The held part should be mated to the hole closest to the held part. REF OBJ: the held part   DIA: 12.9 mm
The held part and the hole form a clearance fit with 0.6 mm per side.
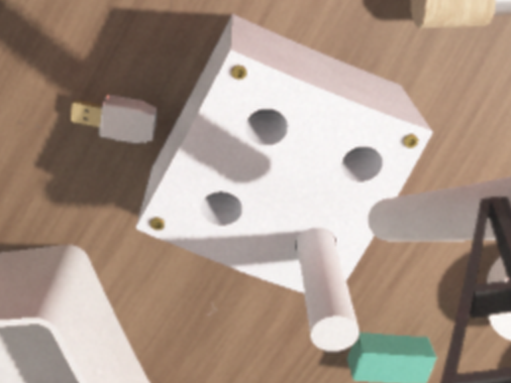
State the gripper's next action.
Tilt the held part's tail end 17 deg left and 24 deg to the far side, pivoting on its leading end. Move the held part 1.0 mm left and 0.6 mm to the far side. Then guide it straight in.
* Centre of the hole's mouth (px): (362, 164)
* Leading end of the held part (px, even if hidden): (388, 219)
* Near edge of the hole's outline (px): (355, 147)
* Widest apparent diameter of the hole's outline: 43 px
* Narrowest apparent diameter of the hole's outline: 36 px
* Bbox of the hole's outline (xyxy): [340, 145, 383, 182]
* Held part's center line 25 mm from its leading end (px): (419, 217)
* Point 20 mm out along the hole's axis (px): (371, 188)
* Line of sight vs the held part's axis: 18 deg
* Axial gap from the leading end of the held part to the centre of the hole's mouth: 43.7 mm
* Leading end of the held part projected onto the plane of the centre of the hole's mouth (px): (364, 161)
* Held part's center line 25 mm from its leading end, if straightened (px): (406, 261)
